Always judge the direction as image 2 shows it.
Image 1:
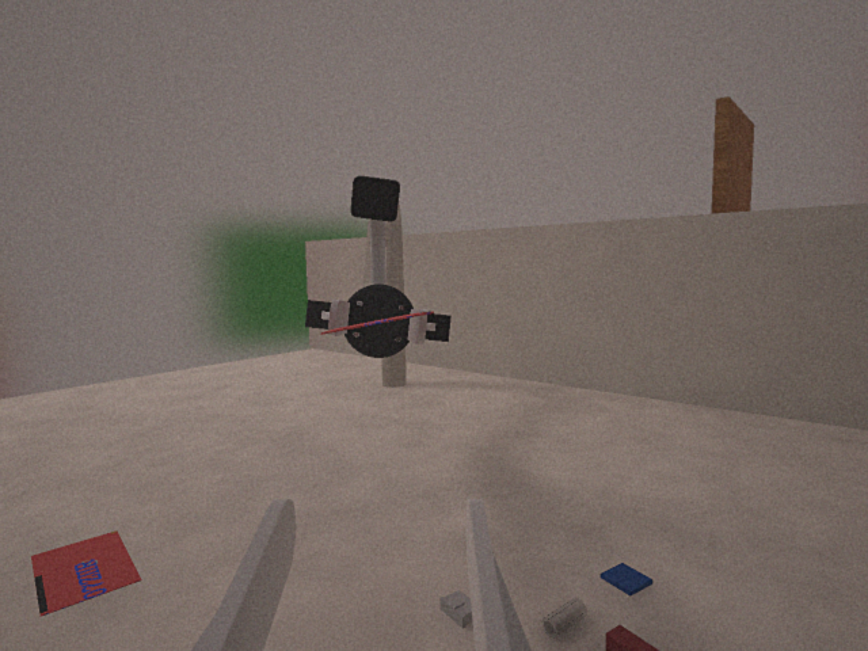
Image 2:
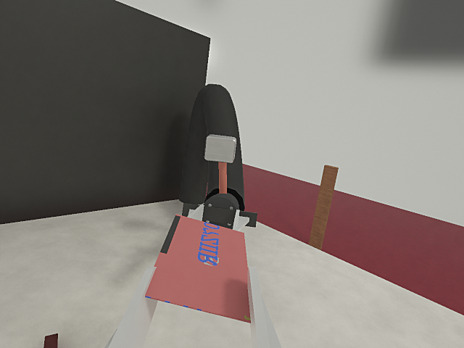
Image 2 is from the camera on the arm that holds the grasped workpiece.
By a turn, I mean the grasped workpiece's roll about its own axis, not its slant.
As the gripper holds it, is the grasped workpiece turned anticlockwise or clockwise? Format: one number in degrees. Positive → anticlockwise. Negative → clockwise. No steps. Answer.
-17.0
